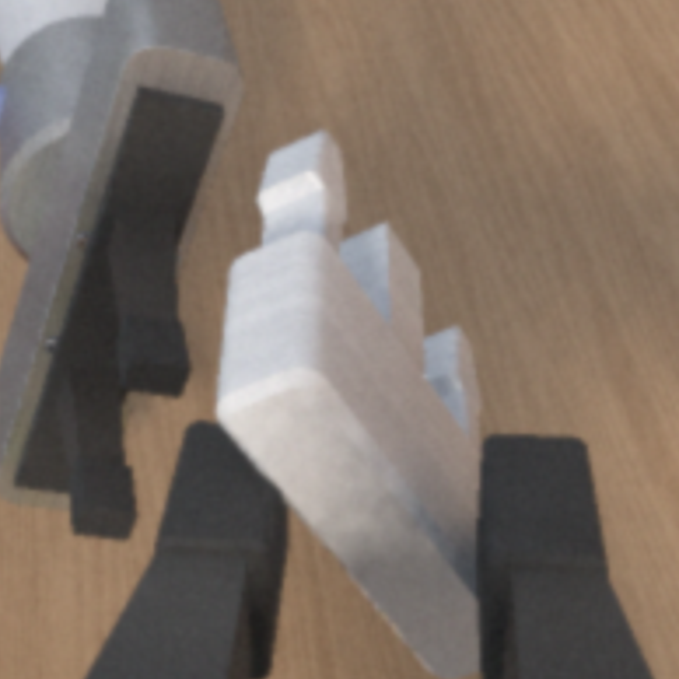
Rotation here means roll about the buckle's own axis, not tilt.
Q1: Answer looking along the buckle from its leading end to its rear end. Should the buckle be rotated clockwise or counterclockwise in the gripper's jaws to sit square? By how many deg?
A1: 29 deg counterclockwise
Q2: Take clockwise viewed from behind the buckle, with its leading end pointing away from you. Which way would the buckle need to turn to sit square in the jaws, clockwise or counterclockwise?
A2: clockwise
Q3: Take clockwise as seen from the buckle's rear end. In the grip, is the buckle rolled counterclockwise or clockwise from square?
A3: counterclockwise
